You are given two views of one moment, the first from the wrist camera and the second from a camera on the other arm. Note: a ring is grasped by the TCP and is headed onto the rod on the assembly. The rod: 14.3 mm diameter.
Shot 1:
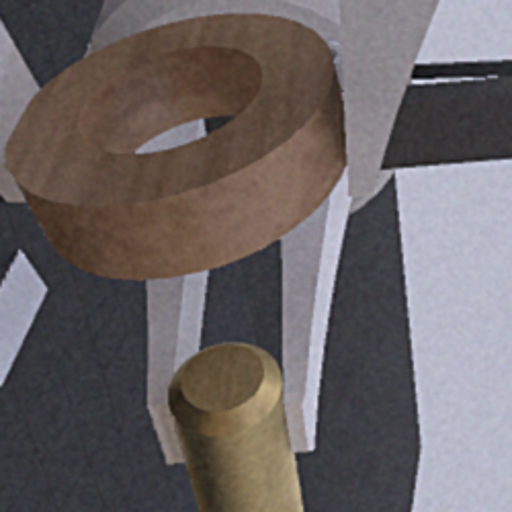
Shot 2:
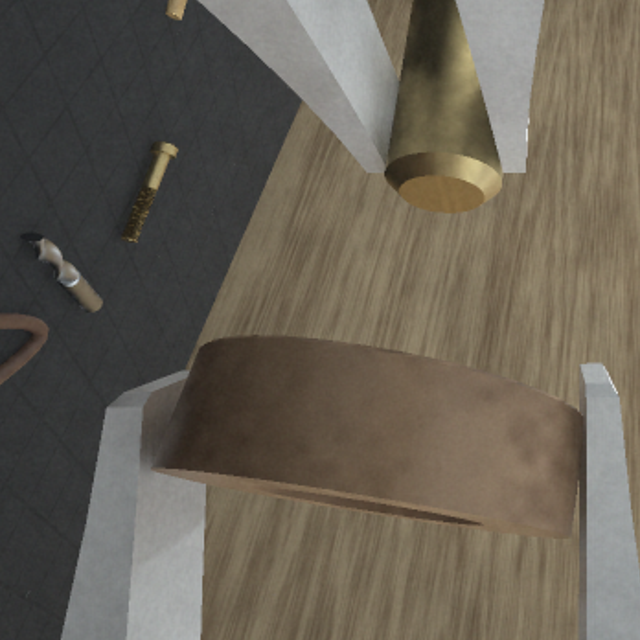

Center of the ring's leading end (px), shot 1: (198,167)
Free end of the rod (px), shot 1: (222,376)
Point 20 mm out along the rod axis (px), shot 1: (195,257)
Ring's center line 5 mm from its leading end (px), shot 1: (184,131)
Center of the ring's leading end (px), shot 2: (400,393)
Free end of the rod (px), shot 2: (442,195)
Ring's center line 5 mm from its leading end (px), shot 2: (385,449)
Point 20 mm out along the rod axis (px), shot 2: (422,360)
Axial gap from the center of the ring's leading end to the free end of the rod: 25.4 mm
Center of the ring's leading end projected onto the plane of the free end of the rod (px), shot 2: (430,158)
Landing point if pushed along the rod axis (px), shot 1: (229,320)
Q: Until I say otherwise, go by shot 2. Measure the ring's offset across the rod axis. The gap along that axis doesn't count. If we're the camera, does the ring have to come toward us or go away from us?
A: away from us
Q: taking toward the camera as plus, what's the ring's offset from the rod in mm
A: +9.0 mm
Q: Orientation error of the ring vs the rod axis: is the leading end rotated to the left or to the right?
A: Right
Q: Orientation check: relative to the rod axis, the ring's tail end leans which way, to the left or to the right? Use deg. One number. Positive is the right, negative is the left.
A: -7
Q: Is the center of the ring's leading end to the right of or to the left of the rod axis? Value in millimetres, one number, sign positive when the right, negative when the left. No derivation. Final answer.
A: -1.8
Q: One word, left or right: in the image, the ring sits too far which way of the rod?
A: left
